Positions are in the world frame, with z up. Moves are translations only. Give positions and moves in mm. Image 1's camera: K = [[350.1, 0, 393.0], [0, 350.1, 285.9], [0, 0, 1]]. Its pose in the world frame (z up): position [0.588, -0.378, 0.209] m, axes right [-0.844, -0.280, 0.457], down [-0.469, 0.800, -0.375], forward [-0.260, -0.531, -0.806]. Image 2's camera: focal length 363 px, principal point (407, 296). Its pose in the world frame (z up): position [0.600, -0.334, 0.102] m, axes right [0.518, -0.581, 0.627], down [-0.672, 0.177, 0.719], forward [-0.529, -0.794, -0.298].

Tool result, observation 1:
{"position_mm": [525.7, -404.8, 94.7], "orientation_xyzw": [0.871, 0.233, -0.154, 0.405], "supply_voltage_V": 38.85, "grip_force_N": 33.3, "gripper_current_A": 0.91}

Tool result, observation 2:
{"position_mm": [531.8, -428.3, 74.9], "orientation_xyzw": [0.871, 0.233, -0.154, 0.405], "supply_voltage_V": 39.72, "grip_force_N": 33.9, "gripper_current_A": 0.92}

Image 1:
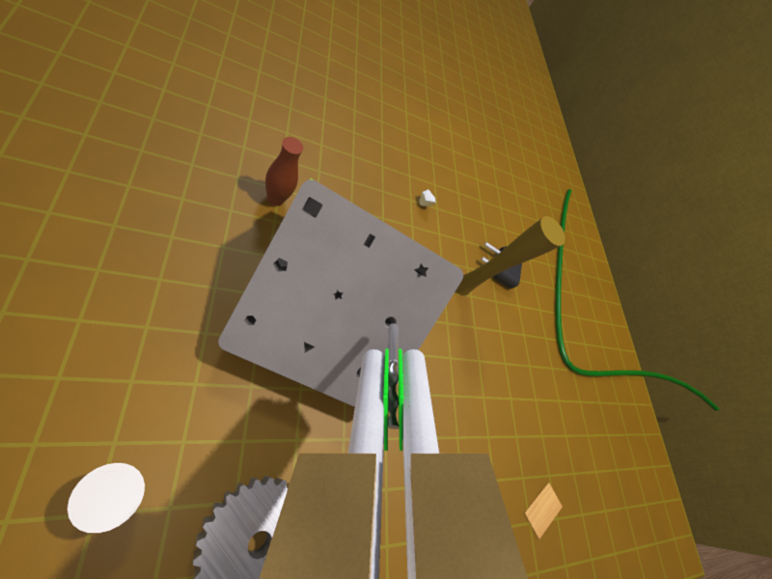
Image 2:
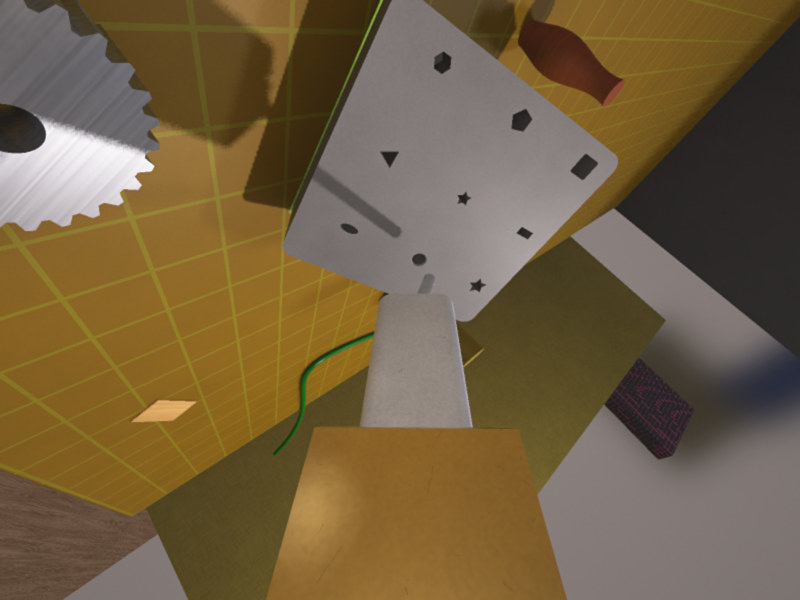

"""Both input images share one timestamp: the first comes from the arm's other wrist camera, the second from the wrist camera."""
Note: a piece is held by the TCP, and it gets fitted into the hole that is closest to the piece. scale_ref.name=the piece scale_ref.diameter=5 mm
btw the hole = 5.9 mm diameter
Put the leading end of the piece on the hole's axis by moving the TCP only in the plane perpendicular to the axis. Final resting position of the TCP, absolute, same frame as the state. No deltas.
[529.8, -426.8, 73.6]
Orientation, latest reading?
[0.871, 0.233, -0.154, 0.405]
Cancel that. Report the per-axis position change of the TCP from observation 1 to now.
[6.1, -23.5, -19.8]
